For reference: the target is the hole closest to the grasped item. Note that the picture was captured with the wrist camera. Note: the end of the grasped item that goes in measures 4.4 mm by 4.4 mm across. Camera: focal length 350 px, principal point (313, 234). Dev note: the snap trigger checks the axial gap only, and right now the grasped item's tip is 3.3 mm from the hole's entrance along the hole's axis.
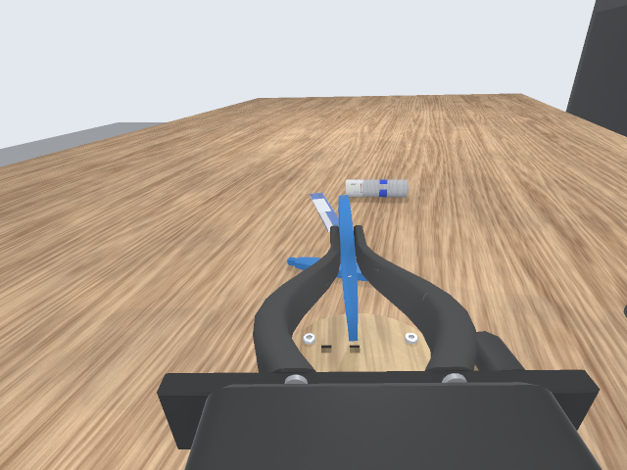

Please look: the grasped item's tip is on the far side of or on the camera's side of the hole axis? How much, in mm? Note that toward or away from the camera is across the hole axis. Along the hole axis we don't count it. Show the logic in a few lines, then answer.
Bottom at (353, 338), hole at (354, 349)
Gap along the axis ≈ 3.3 mm
Pushed straight in, it lands at (353, 343)
Its miss has a component of 5.2 px away from the camera
Scale that way ≈ 1.49 px/mm
Offset = 5.2 / 1.49 = 3.5 mm
Answer: Far side, 3.5 mm

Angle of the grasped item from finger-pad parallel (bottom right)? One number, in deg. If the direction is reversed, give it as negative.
4

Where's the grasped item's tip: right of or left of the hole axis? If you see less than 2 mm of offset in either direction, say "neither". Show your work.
Bottom at (353, 338), hole at (354, 349)
Gap along the axis ≈ 3.3 mm
Pushed straight in, it lands at (353, 343)
Its miss has a component of 1.8 px left
Scale that way ≈ 2.05 px/mm
Offset = 1.8 / 2.05 = 0.9 mm
Answer: neither

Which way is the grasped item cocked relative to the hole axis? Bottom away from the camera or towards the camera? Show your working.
If it were straight, the grasped item would be seen about 47° from end-on
It's seen about 56° from end-on
Its top leans 56 - 47 = 9° away from the camera, so its bottom points towards the camera
Answer: Towards

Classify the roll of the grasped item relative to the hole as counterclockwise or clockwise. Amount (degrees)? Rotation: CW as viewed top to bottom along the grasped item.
Can't tell exactly from this view: probably between 12° clockwise and 23° counterclockwise. I'd look again from closer, or from another side.
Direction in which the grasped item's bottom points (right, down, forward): [0.09, 0.95, 0.30]
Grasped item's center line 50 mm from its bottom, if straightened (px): (354, 250)
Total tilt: 10°
